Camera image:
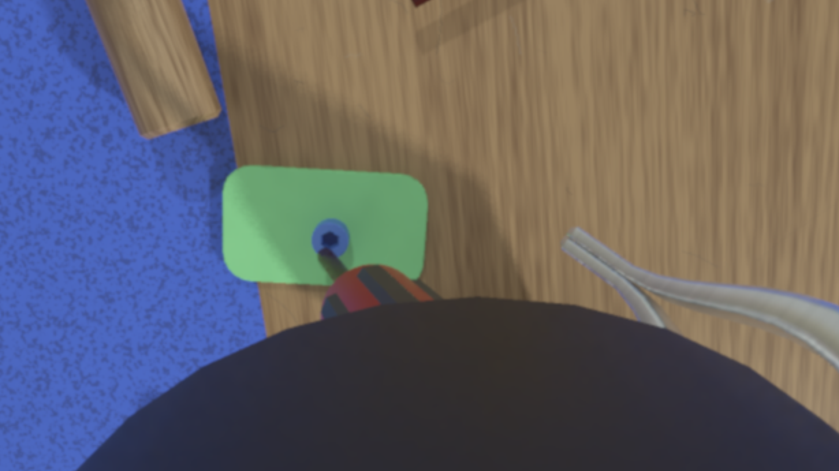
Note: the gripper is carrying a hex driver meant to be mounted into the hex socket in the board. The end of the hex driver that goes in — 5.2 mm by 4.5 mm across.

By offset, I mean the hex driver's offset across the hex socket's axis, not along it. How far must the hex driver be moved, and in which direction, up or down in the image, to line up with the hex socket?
4.2 mm up
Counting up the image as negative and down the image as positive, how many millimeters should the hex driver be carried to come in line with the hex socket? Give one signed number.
-4.2 mm
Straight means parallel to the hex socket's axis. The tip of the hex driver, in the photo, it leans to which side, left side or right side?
left
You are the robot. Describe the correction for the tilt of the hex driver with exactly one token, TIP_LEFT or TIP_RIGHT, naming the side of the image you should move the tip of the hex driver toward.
TIP_RIGHT
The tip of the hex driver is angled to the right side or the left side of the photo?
It is angled to the left side.
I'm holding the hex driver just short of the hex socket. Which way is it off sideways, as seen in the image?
Left.
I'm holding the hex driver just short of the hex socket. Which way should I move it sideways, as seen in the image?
Right.
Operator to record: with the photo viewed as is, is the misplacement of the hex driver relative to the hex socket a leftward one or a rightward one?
Leftward
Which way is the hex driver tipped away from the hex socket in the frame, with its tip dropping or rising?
dropping
